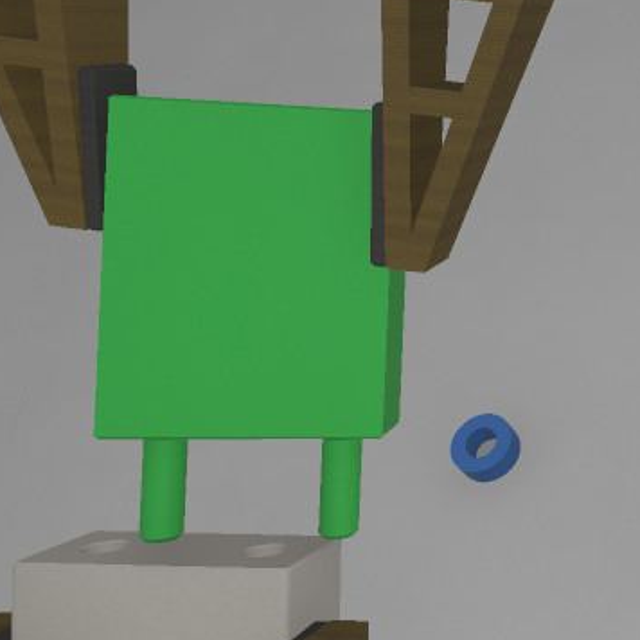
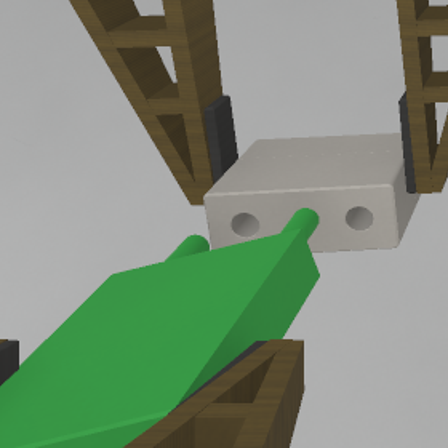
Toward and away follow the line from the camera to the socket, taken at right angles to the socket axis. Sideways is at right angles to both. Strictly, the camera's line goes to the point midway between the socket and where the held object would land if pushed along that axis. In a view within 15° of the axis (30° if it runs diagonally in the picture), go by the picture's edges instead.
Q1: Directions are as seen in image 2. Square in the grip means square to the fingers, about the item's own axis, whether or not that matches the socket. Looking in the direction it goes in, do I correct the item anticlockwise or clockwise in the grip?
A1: clockwise
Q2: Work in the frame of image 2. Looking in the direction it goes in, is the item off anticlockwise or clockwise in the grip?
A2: anticlockwise
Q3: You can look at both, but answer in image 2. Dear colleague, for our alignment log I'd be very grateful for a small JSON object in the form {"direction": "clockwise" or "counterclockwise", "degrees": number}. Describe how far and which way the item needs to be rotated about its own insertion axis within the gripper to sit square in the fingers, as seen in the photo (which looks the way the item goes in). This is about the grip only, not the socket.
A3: {"direction": "clockwise", "degrees": 12.2}
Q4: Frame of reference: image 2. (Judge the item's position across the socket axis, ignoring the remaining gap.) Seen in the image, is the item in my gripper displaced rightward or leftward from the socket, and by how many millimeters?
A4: Leftward, 7 mm
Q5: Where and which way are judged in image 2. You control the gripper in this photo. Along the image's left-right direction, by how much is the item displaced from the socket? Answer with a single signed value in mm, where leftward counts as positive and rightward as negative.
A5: +7 mm
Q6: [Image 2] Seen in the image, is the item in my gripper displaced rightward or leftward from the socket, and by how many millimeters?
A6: Leftward, 7 mm
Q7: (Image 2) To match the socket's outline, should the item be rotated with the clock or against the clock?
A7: with
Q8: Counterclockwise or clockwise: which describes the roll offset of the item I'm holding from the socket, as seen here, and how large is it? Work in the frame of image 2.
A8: Counterclockwise, 12.4°.
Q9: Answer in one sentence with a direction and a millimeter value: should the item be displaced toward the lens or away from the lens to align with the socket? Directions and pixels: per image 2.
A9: It should be displaced 6 mm toward the lens.
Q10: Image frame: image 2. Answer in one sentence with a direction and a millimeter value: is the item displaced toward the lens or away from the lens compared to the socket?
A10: It is displaced 6 mm away from the lens.
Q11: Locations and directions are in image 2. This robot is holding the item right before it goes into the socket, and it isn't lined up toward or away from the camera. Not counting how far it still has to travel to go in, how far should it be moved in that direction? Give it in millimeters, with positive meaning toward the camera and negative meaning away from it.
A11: +6 mm
